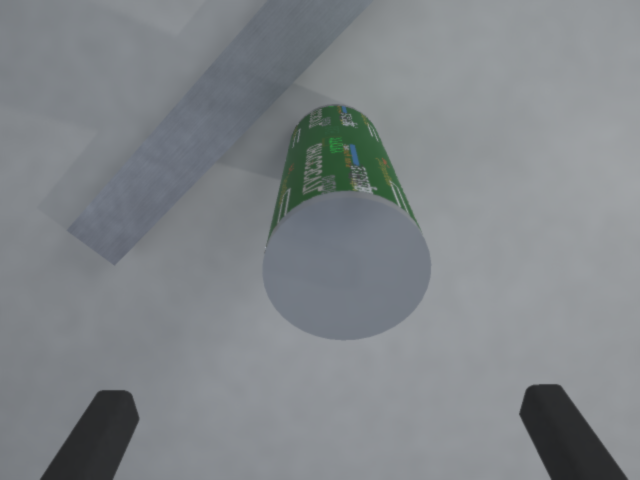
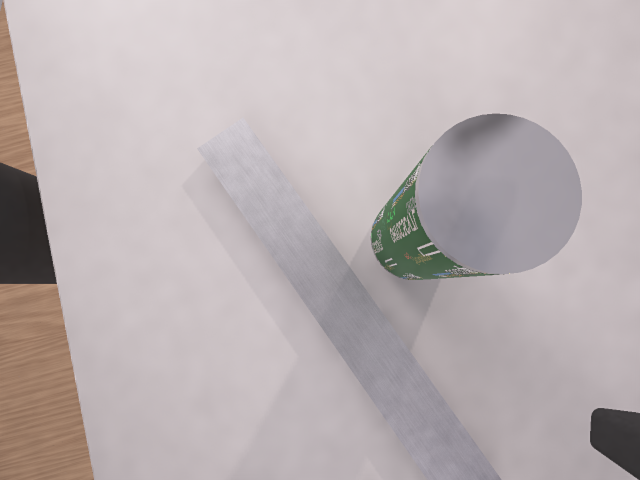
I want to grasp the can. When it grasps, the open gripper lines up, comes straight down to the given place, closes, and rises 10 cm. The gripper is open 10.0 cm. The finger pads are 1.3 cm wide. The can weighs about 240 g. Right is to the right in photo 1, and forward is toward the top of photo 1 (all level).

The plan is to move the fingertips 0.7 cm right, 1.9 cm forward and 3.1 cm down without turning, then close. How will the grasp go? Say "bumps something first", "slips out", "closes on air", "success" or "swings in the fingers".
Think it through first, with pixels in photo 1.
Open fingertips: (184, 279) and (517, 273)
Their height above the table: 14.0 cm
Way in: clear.
Between the pads: nothing. They close 0.6 cm short of it.
Answer: closes on air

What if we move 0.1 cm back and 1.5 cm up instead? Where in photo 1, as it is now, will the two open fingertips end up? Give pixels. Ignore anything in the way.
(113, 463) and (547, 458)

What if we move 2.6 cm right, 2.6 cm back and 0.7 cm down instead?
(246, 448) and (580, 444)
